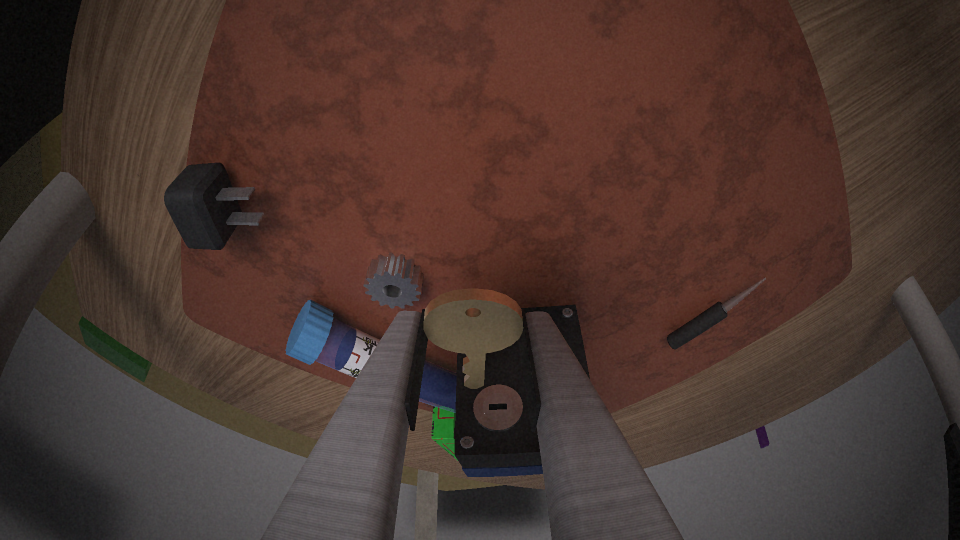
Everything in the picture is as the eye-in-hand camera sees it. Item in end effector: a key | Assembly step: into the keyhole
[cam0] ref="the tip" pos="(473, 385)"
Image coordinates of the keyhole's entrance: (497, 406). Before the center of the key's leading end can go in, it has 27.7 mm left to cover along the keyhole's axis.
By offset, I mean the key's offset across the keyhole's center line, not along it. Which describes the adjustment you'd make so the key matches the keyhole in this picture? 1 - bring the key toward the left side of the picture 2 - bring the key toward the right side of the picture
2
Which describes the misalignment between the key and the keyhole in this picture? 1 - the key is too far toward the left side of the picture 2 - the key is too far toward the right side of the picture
1
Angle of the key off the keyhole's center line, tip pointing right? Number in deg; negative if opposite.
-5.1
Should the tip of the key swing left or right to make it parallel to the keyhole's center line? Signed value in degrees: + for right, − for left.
5.1
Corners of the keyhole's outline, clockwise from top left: (489, 404), (506, 403), (506, 409), (489, 410)
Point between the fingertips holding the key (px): (473, 323)
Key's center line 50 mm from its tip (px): (473, 306)
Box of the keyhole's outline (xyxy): [489, 403, 506, 410]
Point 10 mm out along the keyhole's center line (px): (497, 398)
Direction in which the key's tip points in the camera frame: [-0.01, 0.68, 0.73]
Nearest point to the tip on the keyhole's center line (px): (495, 381)
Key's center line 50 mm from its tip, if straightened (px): (455, 306)
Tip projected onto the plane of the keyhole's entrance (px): (479, 410)
